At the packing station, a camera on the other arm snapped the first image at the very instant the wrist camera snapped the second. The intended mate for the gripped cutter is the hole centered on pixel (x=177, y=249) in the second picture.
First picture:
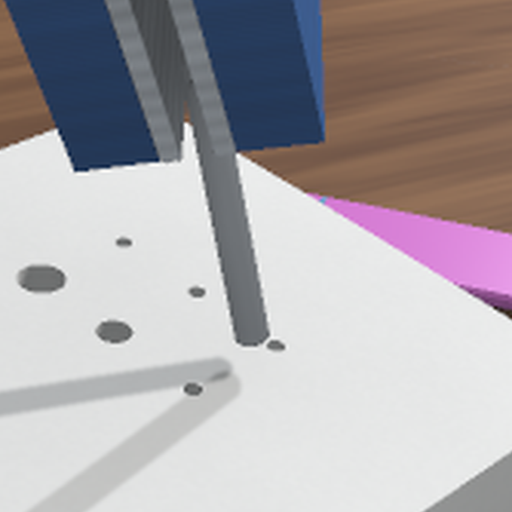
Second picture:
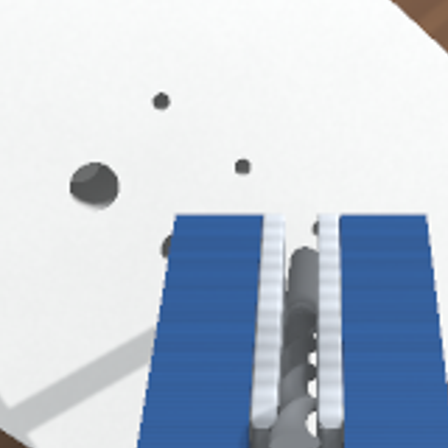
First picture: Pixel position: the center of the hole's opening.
(114, 331)
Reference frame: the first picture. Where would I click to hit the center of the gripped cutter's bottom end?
(253, 339)
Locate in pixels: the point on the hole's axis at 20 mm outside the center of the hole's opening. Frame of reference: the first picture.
(127, 152)
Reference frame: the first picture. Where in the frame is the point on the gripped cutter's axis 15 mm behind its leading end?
(225, 199)
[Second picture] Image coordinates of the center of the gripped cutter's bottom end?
(305, 261)
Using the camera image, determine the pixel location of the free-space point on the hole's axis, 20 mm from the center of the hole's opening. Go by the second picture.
(217, 301)
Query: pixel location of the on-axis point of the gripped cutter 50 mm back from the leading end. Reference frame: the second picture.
(297, 397)
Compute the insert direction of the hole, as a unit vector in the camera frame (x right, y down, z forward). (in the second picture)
[-0.28, -0.30, 0.91]
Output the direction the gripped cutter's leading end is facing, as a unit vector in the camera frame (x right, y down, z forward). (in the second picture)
[0.00, -0.25, 0.97]
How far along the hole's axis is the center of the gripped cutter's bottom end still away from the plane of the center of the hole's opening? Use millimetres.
2.5 mm
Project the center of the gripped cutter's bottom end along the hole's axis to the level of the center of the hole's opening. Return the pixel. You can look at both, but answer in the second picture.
(299, 255)
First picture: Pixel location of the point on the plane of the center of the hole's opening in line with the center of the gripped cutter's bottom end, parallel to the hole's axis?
(250, 360)
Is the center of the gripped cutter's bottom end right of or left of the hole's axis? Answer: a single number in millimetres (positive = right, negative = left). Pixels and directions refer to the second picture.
13.3
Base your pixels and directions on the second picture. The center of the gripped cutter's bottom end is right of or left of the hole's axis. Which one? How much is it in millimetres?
right, 13.3 mm
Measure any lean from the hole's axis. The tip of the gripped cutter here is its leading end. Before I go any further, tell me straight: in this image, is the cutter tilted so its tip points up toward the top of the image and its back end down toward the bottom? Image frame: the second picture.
No
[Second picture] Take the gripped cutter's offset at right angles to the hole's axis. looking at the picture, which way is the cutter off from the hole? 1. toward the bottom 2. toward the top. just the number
1
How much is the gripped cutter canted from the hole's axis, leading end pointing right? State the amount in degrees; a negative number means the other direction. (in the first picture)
16
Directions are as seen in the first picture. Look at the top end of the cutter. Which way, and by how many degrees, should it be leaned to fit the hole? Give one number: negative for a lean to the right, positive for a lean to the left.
-16°
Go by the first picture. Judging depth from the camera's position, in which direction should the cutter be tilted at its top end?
Toward the camera's position
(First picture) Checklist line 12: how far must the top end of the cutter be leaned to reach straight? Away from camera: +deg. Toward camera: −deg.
-5°
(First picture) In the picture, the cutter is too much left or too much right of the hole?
Too much right
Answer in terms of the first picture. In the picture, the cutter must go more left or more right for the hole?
More left
